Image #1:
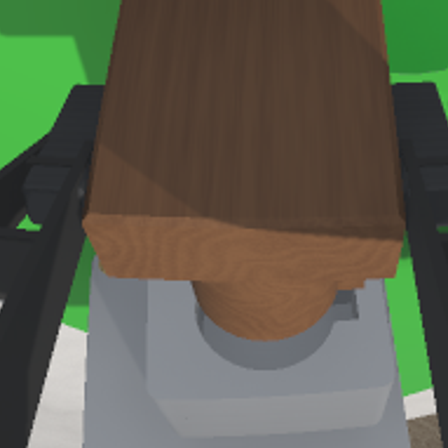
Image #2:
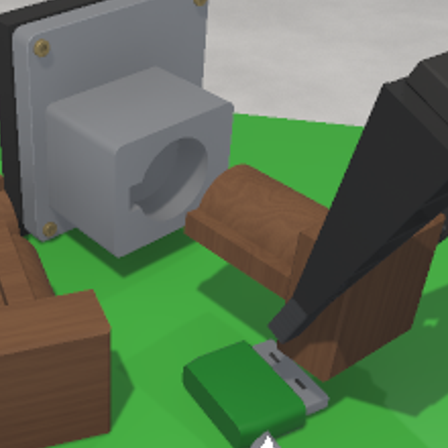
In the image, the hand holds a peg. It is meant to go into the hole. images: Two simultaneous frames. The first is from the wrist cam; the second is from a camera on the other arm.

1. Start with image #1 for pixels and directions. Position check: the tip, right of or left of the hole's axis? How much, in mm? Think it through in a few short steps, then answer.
Tip at (265, 274), hole at (265, 306)
Gap along the axis ≈ 27.6 mm
Pushed straight in, it lands at (270, 319)
Its miss has a component of 3.7 px right
Scale that way ≈ 4.28 px/mm
Offset = 3.7 / 4.28 = 0.9 mm
Answer: 0.9 mm right

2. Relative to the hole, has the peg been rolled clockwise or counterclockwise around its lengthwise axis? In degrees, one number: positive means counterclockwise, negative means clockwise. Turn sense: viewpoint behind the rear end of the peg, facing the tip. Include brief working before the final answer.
Across its tip, its midline runs from (180, 272) to (351, 272)
Matched to the hole, that would run from (180, 277) to (350, 267)
So it's rolled about 4° clockwise
Answer: -4

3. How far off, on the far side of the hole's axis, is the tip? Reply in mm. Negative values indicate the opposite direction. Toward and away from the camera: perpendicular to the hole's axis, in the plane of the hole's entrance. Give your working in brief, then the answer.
Image #1: tip at (265, 274), hole at (265, 306)
Image #2: tip at (228, 205), hole at (174, 180)
Let g be the gap along the axis, d the offset away from image #1's camera, and s the offset to the right in image #1
s ≈ 0.9 mm
In image #1 it looks 6.7 mm out along the axis: 0.37 g + 0.93 d - 0.01 s = 6.7
In image #2 it looks 19.8 mm out along the axis: 0.79 g + 0.43 d - 0.43 s = 19.8
Solving: g = 27.6 mm, d = -3.8 mm
Answer: -3.8

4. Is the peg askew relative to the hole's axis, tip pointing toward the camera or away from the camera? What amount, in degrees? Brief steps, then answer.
If it were straight, the peg would be seen about 24° from end-on
It's seen about 24° from end-on
Its rear end leans 24 - 24 = 0°
Answer: 0°

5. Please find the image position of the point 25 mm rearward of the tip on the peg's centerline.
(259, 219)

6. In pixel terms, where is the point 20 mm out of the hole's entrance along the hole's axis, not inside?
(261, 272)

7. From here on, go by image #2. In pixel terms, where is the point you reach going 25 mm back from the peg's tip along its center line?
(284, 239)

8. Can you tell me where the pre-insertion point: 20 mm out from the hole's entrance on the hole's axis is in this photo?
(213, 203)

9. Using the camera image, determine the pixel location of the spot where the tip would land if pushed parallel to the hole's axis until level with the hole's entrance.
(172, 172)

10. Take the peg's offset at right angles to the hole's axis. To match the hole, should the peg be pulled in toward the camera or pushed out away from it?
Pushed out

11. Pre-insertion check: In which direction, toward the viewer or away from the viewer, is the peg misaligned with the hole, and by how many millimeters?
Toward the viewer, 3.3 mm
